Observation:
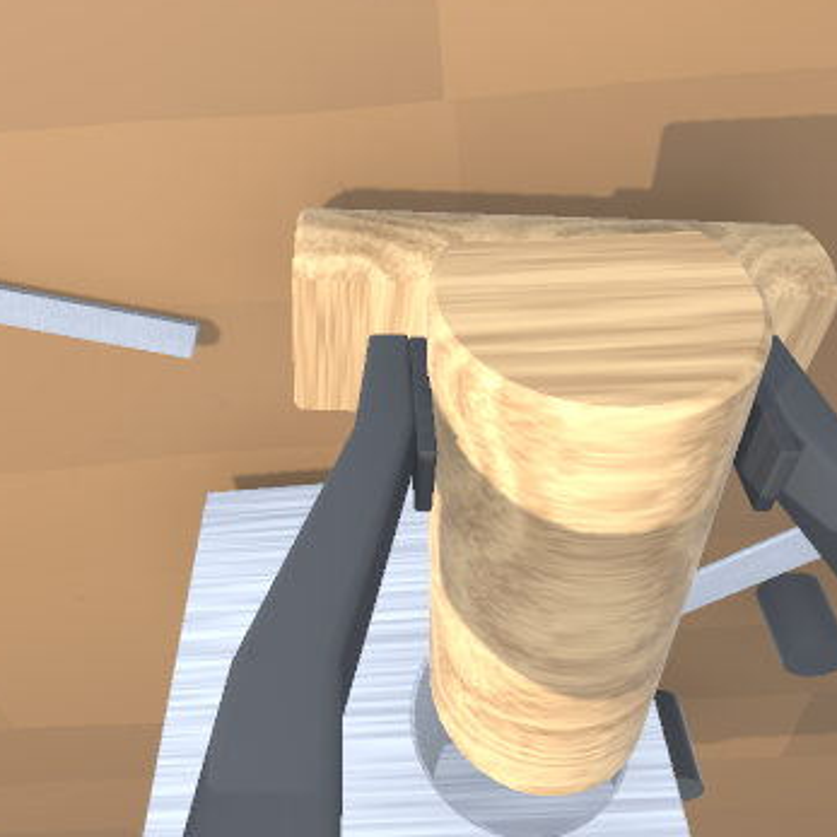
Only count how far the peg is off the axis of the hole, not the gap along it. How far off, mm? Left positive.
-4 mm
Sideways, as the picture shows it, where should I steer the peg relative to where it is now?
Further left
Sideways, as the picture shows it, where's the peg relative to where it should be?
Too far right
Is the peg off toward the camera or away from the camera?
away from the camera
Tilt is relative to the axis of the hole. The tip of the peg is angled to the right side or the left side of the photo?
It is angled to the left side.
